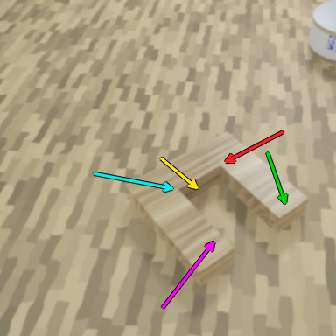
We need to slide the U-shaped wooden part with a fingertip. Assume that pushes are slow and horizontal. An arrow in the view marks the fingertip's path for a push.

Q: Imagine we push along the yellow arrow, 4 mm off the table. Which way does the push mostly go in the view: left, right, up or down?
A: right

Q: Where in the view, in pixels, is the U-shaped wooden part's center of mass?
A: (210, 195)

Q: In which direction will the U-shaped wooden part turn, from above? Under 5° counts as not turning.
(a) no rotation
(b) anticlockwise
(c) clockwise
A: a
